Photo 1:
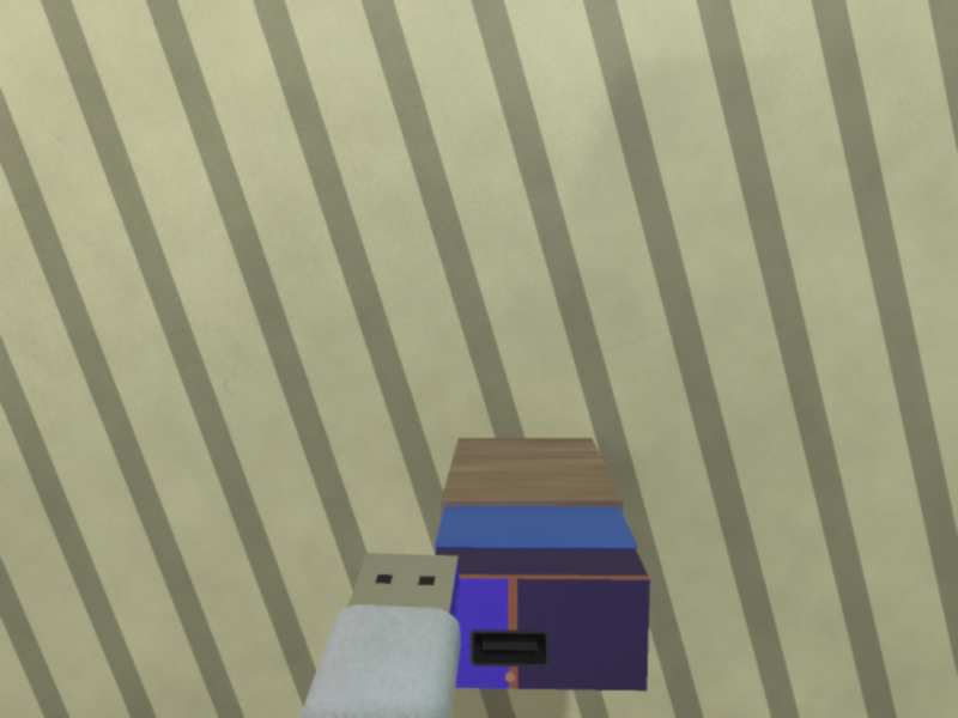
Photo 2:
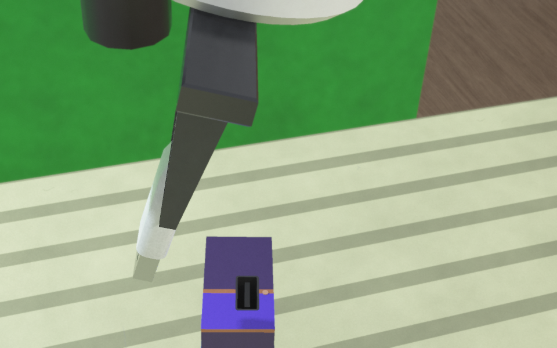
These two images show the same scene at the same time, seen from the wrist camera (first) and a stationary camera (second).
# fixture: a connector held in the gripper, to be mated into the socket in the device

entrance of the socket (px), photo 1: (509, 648)
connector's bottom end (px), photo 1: (413, 568)
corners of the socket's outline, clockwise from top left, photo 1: (473, 632), (545, 633), (546, 663), (473, 663)
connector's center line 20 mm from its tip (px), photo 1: (385, 687)
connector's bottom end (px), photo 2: (144, 263)
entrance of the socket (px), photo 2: (247, 292)
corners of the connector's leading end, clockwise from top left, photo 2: (137, 244), (156, 248), (151, 282), (132, 278)
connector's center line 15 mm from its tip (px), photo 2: (156, 230)
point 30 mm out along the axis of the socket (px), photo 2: (248, 227)
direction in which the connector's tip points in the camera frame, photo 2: [-0.32, 0.72, 0.62]
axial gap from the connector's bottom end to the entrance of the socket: 28.2 mm
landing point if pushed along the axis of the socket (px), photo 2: (149, 325)
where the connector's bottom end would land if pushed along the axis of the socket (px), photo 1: (434, 499)
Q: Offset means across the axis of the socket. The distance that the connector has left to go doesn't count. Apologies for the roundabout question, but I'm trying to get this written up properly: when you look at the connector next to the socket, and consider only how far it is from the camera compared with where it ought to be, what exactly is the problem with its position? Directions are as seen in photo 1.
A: It's too close to the camera
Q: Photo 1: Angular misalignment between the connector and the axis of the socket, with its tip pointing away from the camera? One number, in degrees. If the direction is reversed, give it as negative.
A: -16.7
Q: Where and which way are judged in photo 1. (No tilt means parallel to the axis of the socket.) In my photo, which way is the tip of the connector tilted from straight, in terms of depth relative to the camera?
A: Toward the camera
